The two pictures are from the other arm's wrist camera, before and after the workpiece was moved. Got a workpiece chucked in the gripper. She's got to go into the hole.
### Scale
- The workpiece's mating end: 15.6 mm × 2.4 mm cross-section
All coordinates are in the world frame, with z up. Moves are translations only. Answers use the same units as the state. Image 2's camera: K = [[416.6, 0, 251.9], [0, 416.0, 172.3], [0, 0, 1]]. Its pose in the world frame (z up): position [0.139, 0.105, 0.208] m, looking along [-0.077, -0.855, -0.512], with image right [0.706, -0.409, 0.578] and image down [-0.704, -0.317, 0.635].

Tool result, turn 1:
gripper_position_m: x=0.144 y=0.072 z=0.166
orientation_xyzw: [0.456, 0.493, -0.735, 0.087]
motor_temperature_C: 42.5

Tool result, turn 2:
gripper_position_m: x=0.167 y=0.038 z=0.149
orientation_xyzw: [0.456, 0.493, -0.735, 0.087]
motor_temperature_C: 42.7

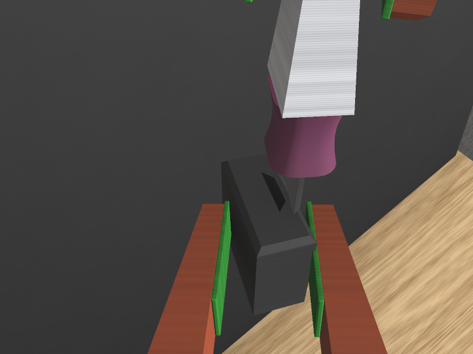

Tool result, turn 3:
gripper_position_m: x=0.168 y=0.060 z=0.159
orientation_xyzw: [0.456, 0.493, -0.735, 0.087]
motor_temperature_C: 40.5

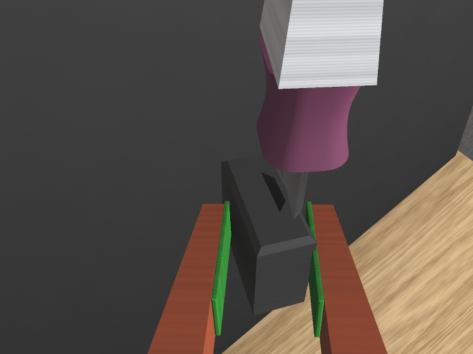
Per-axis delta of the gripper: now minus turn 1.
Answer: x=0.024 y=-0.012 z=-0.007

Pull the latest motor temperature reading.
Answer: 40.5 C
